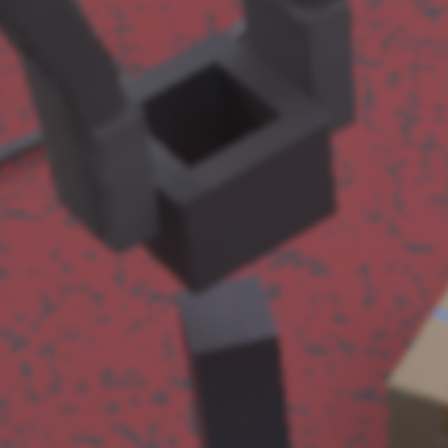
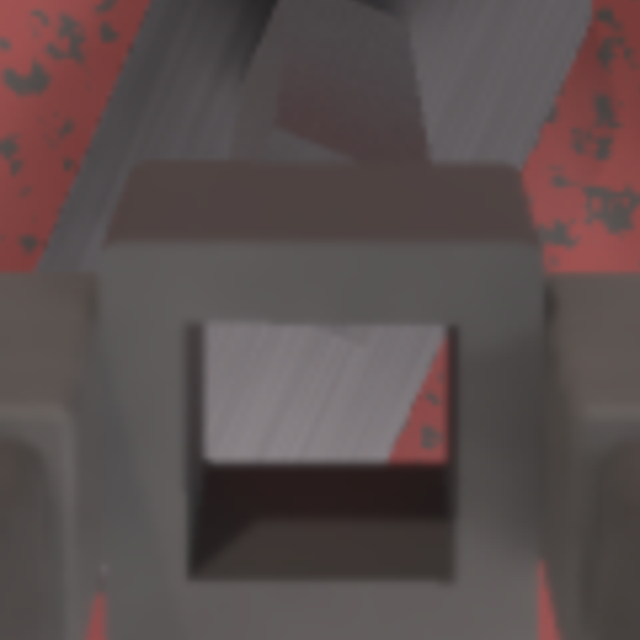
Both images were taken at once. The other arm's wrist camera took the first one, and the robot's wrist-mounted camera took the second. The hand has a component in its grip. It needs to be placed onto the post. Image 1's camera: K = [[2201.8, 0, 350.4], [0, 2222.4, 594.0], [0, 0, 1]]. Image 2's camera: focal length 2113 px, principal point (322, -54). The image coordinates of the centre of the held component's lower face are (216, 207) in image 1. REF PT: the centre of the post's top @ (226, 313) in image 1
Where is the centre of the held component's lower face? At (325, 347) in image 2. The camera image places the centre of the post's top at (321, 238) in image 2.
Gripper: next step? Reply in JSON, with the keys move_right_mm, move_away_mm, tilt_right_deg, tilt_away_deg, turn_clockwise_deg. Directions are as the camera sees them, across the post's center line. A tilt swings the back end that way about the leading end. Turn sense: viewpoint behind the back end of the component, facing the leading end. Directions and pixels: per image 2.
{"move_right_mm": -0.4, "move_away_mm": -0.5, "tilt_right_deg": 1, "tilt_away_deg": 0, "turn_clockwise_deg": 23}
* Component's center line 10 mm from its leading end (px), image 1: (208, 150)
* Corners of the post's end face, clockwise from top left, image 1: (174, 292), (259, 273), (279, 334), (192, 353)
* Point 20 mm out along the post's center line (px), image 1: (212, 207)
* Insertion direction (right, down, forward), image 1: [0.05, 0.61, 0.79]
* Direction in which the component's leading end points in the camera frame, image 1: [0.06, 0.60, 0.80]
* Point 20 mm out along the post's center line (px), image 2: (319, 339)
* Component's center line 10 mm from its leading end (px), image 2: (322, 410)
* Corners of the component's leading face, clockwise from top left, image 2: (128, 159), (522, 161), (516, 530), (134, 527)
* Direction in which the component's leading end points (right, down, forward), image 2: [0.01, -0.17, 0.98]
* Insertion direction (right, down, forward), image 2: [0.00, -0.18, 0.98]
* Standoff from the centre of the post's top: 20 mm
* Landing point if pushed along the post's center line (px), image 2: (326, 245)
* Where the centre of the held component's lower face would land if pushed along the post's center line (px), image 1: (230, 313)
